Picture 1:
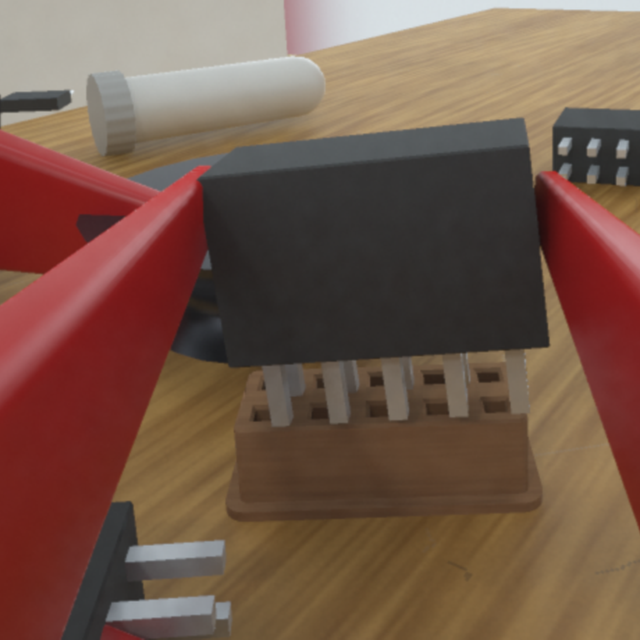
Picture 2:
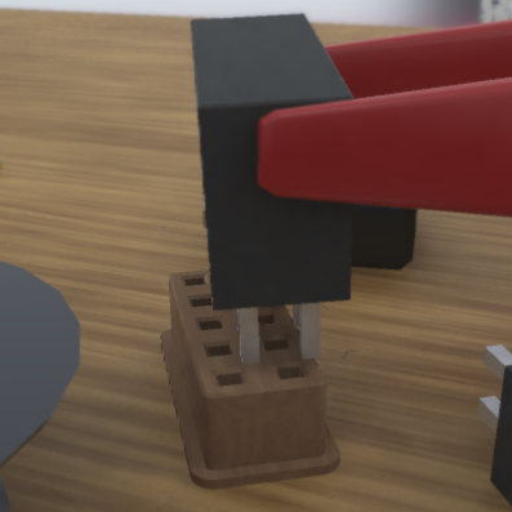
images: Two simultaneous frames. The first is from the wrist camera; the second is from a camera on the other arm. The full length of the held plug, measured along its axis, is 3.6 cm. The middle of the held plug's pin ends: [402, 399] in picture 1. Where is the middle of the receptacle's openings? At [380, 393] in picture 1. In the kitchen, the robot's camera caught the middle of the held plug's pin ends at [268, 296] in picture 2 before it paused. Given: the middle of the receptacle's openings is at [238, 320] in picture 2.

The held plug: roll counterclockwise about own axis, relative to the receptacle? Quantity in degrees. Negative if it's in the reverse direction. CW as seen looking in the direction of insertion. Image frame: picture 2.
-7
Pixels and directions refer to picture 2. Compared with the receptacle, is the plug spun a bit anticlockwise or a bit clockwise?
clockwise
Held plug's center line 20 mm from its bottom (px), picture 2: [264, 169]
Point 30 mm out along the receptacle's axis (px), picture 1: [371, 194]
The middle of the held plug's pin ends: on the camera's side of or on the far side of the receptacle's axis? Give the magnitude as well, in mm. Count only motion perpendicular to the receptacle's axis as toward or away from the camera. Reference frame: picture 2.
4 mm to the far side
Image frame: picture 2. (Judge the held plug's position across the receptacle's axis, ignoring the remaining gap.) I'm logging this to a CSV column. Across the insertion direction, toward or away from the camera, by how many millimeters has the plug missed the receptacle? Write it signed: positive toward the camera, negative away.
-4
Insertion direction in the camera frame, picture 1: [0.04, 0.97, 0.23]
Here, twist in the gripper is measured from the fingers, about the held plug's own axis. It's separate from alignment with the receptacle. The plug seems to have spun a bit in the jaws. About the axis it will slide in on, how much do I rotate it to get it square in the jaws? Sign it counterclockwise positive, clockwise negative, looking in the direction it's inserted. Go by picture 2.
7°
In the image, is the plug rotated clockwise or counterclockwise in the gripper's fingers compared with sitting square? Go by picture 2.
clockwise
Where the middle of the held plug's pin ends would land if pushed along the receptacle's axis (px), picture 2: [268, 307]
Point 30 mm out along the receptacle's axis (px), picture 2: [233, 114]
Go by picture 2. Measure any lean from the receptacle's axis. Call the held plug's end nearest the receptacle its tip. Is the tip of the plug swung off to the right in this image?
Yes.
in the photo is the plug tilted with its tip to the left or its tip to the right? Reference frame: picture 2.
right
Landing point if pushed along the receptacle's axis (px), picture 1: [402, 412]
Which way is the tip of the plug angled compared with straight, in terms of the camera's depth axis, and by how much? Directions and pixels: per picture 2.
Away from the camera, 6°
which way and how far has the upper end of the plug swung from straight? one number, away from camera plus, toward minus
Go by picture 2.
-6°
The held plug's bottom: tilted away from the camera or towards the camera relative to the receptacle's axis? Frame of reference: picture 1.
Towards
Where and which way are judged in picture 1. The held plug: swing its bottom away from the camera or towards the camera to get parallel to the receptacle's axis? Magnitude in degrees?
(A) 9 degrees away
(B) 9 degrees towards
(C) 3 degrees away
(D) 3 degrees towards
C
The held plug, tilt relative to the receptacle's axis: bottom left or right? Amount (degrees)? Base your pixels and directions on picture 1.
5 degrees right
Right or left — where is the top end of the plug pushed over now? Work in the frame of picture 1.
It is pushed over to the left.
